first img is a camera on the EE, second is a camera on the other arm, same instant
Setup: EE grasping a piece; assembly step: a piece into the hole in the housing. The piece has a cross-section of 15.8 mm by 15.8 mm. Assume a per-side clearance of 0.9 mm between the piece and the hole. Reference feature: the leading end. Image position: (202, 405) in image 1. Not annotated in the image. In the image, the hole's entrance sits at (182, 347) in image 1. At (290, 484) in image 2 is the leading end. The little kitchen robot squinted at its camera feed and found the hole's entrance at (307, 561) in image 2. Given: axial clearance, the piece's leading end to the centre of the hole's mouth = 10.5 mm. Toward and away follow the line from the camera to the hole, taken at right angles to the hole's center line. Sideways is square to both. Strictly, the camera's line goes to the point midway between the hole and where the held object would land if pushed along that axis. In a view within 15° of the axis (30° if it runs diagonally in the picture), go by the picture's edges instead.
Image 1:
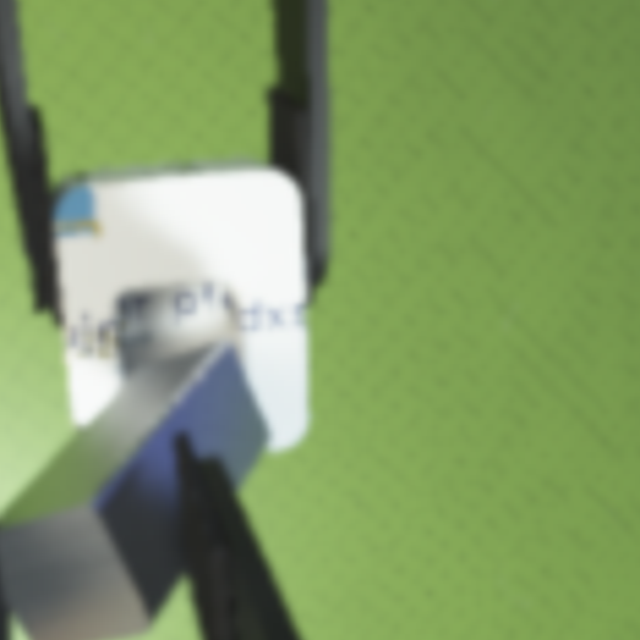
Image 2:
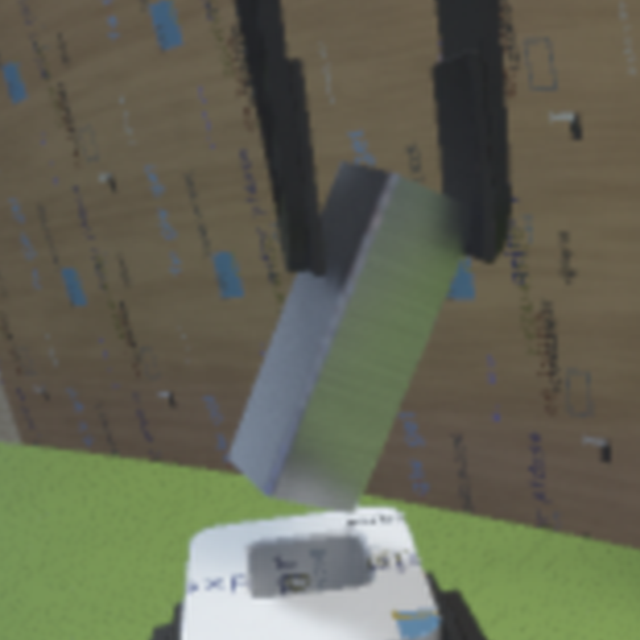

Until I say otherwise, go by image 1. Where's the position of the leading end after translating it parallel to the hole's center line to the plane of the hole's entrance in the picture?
(191, 383)
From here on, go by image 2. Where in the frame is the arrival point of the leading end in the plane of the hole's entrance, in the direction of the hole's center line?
(298, 546)
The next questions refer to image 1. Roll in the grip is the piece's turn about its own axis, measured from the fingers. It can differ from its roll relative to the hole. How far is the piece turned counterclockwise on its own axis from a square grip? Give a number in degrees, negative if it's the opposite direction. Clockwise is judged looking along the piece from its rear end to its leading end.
+20
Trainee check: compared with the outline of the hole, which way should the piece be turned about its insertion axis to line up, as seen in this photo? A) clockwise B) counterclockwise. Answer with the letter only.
A
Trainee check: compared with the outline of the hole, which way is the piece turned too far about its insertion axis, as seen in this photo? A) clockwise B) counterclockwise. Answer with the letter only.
B
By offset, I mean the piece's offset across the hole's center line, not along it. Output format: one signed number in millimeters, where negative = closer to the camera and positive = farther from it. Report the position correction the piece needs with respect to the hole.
-5.3
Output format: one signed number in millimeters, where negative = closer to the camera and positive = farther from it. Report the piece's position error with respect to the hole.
5.3
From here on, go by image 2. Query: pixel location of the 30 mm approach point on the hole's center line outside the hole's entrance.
(282, 366)
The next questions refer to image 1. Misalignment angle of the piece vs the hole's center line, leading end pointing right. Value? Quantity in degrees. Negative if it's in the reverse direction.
+27
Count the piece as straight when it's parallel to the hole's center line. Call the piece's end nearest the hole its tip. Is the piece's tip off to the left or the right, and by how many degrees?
The right, 27°
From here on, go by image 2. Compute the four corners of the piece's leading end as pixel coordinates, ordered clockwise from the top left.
(225, 454), (313, 474), (358, 516), (264, 496)
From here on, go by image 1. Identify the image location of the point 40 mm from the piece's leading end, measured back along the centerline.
(88, 551)
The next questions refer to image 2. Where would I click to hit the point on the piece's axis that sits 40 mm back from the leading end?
(392, 230)
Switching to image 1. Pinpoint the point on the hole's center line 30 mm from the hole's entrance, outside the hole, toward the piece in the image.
(217, 414)
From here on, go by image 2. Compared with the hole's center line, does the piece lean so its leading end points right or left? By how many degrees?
left, 27°
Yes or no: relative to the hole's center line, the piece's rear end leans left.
no
